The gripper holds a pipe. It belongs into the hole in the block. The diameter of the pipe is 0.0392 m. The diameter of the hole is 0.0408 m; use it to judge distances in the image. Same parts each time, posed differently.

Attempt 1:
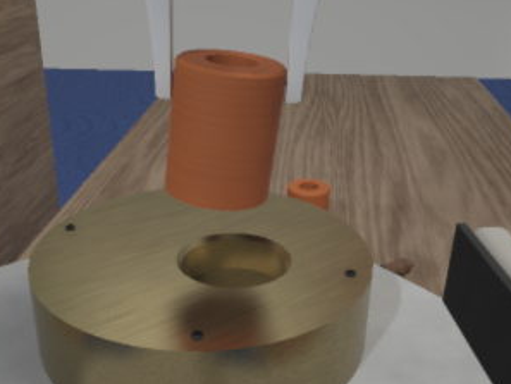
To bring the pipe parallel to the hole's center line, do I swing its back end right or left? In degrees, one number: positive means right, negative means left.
-6

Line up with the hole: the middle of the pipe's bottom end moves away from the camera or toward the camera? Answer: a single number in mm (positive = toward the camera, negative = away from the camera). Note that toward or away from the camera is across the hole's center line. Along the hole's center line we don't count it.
4
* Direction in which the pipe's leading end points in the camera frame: [-0.10, 0.90, 0.43]

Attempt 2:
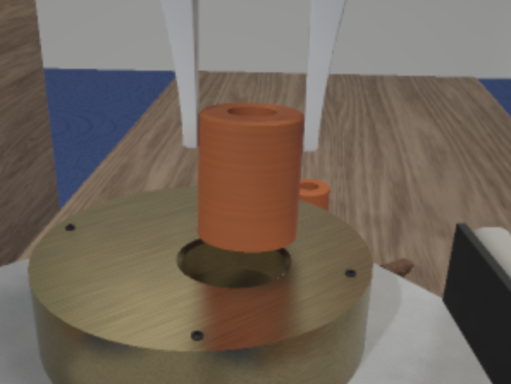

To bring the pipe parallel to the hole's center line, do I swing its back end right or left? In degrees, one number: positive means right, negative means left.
-1

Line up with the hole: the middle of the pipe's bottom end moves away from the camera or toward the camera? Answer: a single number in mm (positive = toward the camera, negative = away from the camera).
9
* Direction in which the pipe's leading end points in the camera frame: [-0.01, 0.94, 0.35]

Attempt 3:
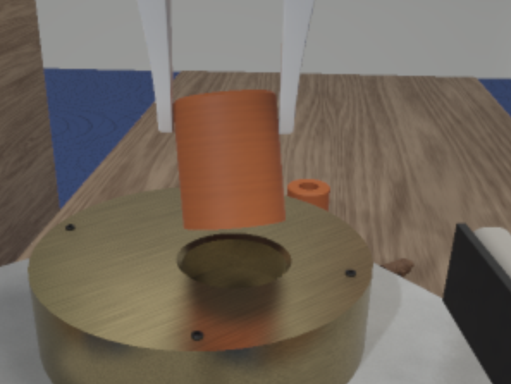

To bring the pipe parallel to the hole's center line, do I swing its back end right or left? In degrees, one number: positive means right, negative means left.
5

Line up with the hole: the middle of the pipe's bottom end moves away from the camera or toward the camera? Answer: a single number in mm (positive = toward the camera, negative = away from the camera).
2
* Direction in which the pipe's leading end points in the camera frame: [0.09, 0.99, 0.09]

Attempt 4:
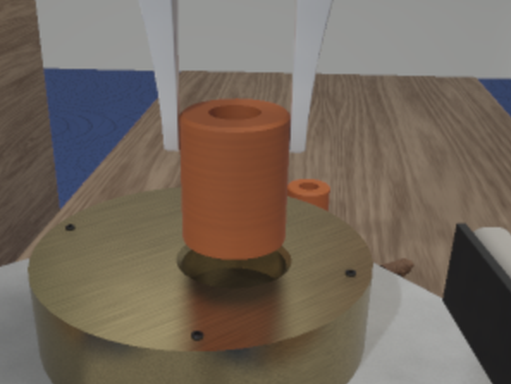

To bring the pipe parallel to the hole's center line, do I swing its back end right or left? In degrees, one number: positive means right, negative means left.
0

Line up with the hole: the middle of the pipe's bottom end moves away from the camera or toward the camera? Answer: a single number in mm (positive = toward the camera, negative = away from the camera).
0
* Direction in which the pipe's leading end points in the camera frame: [0.01, 0.90, 0.43]

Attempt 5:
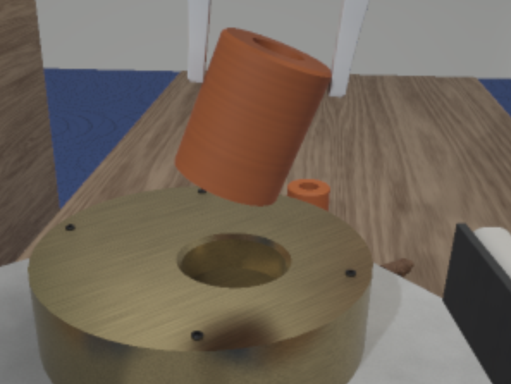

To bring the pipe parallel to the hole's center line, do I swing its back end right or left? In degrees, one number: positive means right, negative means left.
-21

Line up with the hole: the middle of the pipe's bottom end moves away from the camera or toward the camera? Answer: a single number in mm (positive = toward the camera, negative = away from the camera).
-7
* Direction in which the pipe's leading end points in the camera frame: [-0.34, 0.85, 0.41]

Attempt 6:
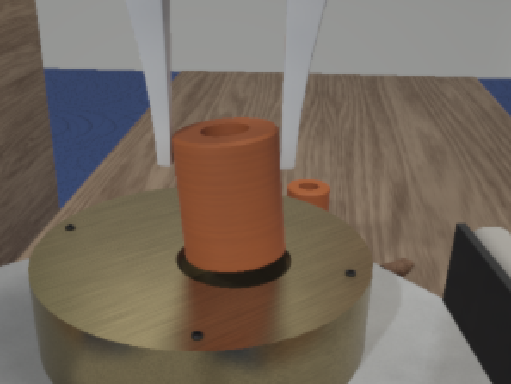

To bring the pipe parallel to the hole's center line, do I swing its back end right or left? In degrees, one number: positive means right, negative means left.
5

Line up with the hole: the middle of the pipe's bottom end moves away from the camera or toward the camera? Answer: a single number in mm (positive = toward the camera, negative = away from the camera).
3
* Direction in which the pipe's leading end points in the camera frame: [0.10, 0.92, 0.37]

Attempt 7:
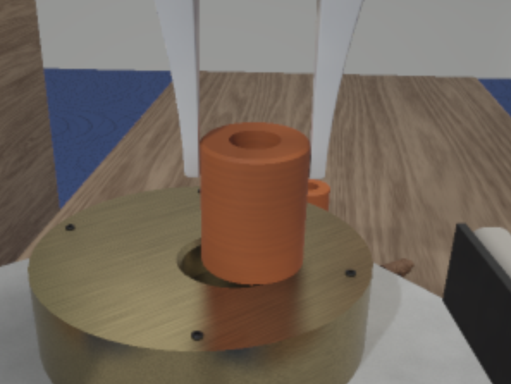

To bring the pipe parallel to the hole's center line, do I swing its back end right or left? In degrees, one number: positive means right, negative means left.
0

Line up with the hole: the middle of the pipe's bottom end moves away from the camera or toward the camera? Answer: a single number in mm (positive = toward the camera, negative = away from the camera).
0
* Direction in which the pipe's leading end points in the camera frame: [0.02, 0.88, 0.47]

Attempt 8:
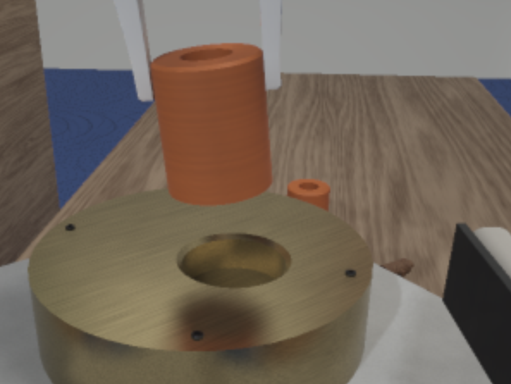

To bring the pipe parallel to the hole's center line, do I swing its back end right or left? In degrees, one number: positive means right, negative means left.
6

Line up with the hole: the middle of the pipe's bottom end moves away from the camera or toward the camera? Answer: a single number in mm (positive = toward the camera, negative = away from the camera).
3
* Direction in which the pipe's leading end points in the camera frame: [0.11, 0.90, 0.42]
